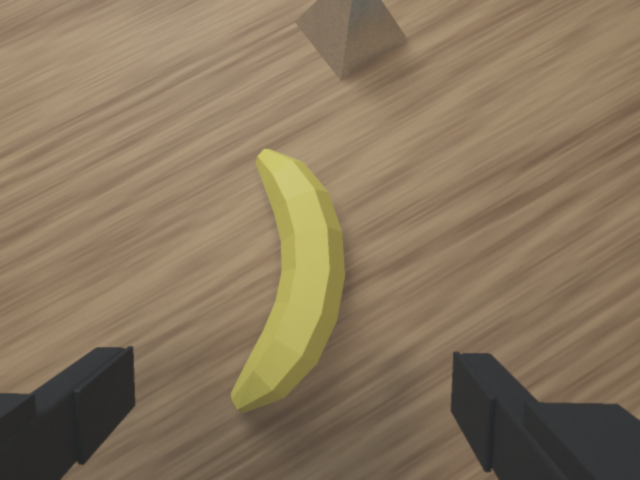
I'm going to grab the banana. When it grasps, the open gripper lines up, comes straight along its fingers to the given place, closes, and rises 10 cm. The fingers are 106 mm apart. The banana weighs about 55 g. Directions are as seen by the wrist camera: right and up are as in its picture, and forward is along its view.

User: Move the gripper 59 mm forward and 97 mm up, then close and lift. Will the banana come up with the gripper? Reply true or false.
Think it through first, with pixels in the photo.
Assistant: Open fingertips: (185, 129) and (414, 132)
Their height above the table: 30 mm
Way in: clear.
Between the pads: nothing. They close 12 mm to the side of it.
Answer: false

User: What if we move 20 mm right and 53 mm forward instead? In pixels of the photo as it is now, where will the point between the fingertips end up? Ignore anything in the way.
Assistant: (344, 343)

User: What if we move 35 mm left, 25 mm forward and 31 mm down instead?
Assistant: (207, 437)

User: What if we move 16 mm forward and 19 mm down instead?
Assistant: (294, 416)

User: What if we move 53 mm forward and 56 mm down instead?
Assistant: (299, 467)

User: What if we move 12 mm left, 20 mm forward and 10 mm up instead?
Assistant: (263, 336)

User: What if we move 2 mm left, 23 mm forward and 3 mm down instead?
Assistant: (290, 368)

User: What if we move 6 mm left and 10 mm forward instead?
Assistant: (278, 369)

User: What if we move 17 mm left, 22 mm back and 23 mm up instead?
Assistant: (228, 323)
